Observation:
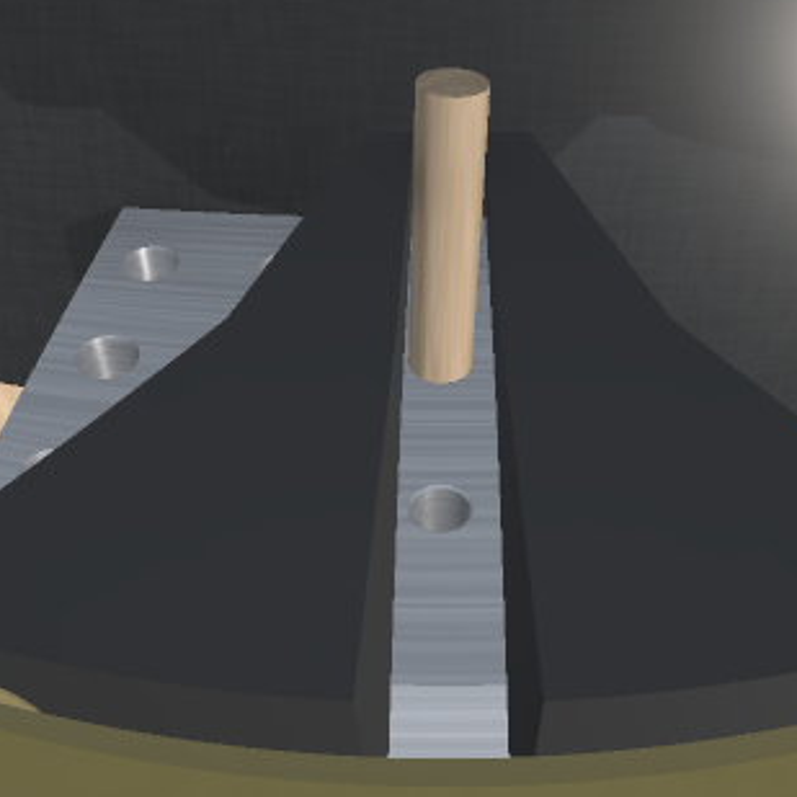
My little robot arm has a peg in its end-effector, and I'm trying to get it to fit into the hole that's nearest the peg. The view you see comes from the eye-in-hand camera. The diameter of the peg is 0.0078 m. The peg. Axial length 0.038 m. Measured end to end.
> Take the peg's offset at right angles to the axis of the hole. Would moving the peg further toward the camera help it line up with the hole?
Yes

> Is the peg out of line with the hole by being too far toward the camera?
No

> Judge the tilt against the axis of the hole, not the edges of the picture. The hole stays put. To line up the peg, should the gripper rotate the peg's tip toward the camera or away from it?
Rotate the tip 2° away from the camera.

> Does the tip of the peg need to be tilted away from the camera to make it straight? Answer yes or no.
yes

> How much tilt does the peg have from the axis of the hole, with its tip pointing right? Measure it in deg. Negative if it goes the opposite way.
-2

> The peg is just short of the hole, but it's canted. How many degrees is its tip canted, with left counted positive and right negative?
+2°
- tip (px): (439, 362)
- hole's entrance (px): (440, 508)
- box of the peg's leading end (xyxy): [408, 343, 471, 382]
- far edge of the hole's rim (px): (440, 486)
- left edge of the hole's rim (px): (410, 508)
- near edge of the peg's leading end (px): (440, 383)
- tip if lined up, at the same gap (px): (439, 386)
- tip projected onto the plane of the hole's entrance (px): (440, 484)
